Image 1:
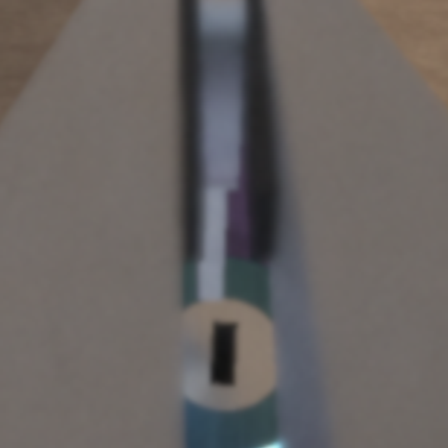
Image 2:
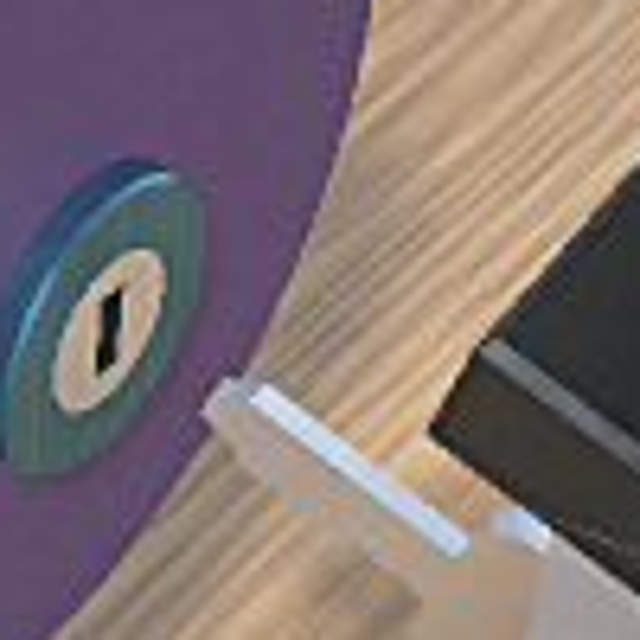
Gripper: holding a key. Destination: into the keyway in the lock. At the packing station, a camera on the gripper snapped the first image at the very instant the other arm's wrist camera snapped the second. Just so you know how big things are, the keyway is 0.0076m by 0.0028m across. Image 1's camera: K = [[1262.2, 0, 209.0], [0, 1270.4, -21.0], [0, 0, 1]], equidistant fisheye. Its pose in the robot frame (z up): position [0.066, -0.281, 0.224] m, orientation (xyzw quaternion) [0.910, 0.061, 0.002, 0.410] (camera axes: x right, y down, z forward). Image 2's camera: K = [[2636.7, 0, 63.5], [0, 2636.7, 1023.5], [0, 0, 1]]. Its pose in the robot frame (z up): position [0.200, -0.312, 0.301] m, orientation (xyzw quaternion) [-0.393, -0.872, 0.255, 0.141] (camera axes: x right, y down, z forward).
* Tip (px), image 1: [209, 292]
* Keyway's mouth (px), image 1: [223, 353]
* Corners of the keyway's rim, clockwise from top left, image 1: [212, 320], [237, 322], [235, 387], [208, 385]
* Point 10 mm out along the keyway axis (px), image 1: [232, 312]
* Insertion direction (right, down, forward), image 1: [-0.08, 0.66, 0.75]
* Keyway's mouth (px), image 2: [108, 331]
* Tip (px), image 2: [213, 396]
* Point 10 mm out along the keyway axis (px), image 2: [215, 393]
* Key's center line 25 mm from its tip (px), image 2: [479, 598]
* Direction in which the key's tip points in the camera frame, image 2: [-0.78, -0.62, 0.07]
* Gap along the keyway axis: 8 mm
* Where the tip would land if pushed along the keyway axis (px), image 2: [125, 345]
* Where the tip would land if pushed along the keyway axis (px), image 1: [203, 328]
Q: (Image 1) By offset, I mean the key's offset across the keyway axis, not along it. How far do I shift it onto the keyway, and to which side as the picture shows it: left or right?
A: 3 mm to the right
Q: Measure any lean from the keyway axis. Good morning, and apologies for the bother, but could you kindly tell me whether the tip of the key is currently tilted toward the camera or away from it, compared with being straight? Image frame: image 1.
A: Toward
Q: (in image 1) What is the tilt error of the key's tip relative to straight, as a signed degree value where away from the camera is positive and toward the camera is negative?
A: -13.7°
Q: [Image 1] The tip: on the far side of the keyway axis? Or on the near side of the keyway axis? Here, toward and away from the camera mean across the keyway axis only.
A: Far side
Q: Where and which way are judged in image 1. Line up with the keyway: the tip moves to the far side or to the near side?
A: Near side
